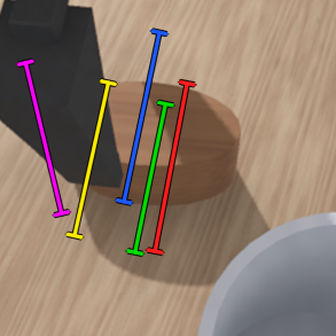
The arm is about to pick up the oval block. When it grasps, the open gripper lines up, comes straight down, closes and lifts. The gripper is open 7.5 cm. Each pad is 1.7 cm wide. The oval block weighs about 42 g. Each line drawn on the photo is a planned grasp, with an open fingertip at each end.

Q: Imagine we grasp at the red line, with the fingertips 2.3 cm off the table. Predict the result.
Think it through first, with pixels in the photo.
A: Open fingertips: (154, 251) and (187, 83)
Way in: clear.
The fingers overlap it by 1.0 cm from their tips.
Width at the pads: 3.6 cm
Once gripped, the pads press on it head-on.
Weight: about 42 g
Center of mass: (149, 145), 1.1 cm horizontally from the middle of where it's gripped
The pads can hold that.
Answer: It's held firmly, and lifts cleanly.
